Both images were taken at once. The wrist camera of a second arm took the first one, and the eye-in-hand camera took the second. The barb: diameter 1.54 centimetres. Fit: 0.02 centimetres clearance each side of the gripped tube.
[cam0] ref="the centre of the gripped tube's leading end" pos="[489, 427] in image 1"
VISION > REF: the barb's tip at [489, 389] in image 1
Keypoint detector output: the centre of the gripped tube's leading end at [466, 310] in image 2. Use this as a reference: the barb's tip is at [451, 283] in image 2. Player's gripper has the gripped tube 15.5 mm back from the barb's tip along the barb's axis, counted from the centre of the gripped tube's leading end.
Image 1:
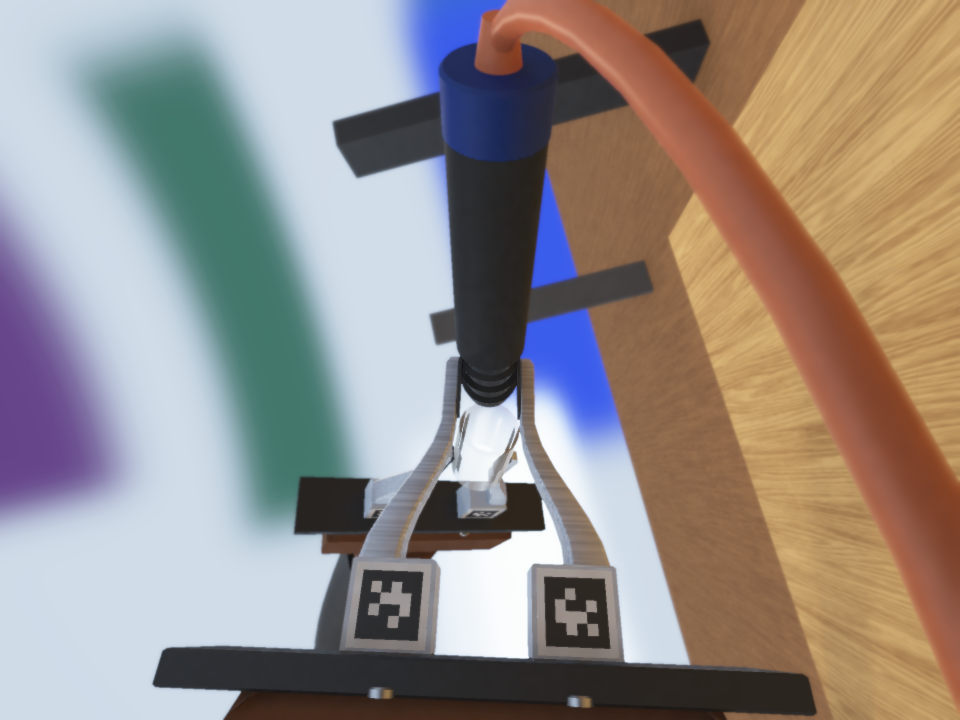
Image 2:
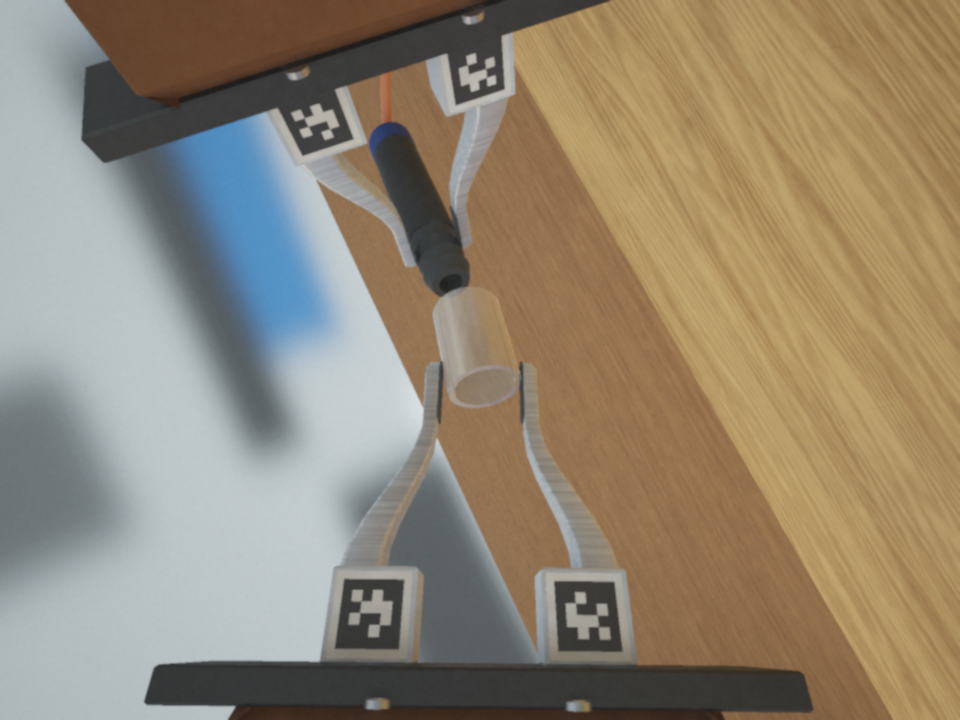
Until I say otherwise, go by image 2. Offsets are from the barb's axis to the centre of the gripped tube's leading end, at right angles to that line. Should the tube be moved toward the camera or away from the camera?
away from the camera

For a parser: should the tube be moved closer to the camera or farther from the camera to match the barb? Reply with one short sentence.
It should be moved farther from the camera.

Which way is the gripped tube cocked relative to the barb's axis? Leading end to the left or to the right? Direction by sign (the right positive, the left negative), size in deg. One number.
7

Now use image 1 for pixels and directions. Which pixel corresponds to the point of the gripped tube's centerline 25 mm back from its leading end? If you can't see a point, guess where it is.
[478, 462]

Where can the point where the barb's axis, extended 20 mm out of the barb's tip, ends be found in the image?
[488, 423]

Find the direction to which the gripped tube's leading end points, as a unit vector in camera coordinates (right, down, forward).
[0.13, -0.59, -0.79]

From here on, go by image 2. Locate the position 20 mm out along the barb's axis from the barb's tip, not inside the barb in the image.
[471, 330]

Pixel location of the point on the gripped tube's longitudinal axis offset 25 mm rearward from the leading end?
[483, 382]

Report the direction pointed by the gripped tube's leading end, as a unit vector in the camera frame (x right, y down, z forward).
[-0.20, -0.79, 0.58]

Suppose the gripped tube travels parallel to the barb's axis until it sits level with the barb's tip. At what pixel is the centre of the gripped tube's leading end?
[450, 274]

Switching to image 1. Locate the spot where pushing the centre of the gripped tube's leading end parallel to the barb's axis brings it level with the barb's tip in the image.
[490, 401]
